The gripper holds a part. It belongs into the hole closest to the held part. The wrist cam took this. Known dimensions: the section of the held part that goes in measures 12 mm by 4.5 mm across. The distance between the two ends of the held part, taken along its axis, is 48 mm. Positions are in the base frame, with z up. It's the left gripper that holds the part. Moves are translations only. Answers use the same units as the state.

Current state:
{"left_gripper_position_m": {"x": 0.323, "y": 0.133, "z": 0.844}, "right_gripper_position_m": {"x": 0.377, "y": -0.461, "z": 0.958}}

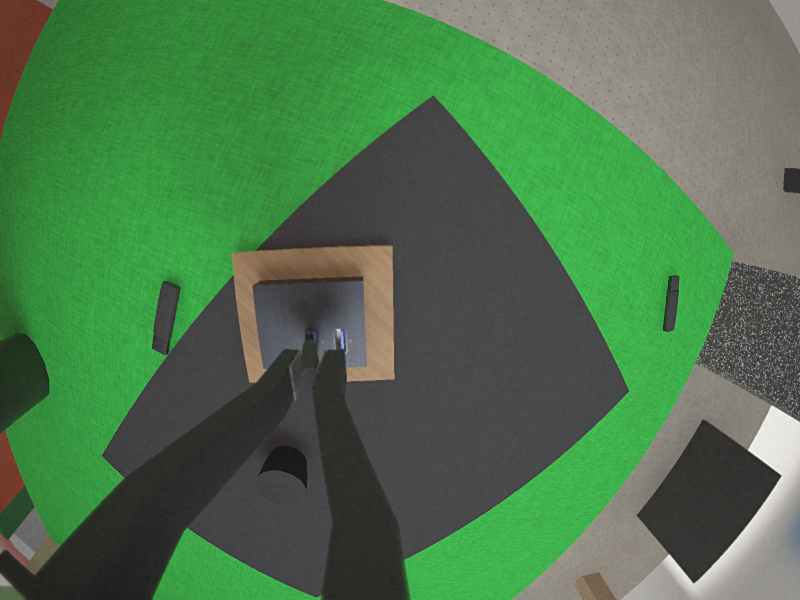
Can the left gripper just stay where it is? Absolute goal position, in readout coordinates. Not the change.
{"x": 0.323, "y": 0.133, "z": 0.844}
